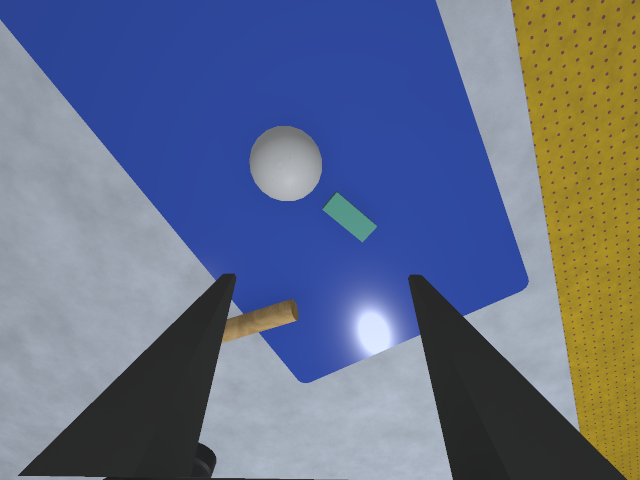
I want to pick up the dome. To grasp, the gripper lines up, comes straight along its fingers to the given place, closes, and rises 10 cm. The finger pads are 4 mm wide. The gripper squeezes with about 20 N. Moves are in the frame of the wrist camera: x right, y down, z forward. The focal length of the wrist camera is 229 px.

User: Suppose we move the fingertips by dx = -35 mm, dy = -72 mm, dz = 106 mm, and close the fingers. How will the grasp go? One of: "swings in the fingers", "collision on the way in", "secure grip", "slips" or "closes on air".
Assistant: slips
